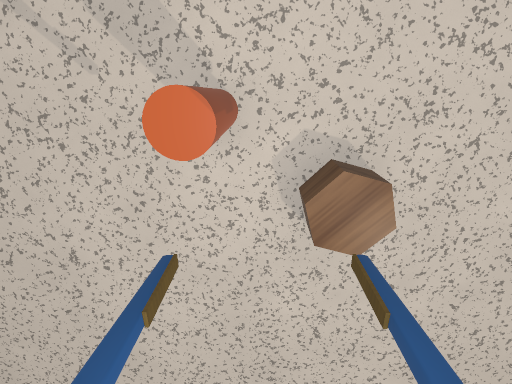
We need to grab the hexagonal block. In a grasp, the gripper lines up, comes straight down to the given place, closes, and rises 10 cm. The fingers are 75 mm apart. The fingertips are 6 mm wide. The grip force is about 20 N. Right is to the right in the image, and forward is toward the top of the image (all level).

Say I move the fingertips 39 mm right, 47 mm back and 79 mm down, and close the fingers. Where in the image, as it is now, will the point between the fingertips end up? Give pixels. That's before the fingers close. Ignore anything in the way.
(314, 253)

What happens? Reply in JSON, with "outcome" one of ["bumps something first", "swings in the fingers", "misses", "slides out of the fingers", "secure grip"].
{"outcome": "misses"}

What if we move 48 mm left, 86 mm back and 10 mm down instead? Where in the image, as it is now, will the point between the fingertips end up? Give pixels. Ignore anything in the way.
(180, 375)

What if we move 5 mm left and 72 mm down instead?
(255, 198)

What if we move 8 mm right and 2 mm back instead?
(282, 264)

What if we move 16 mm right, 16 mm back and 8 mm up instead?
(300, 302)
